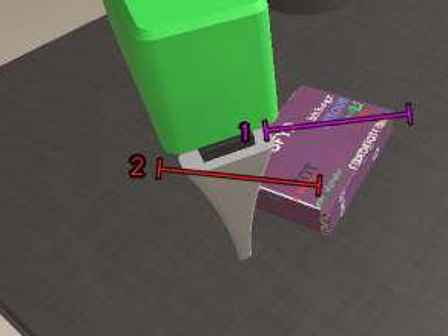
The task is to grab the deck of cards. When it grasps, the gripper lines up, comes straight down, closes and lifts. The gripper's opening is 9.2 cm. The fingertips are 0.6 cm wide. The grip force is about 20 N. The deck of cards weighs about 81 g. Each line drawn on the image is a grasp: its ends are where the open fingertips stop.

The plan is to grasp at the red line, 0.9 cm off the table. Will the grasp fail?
Yes
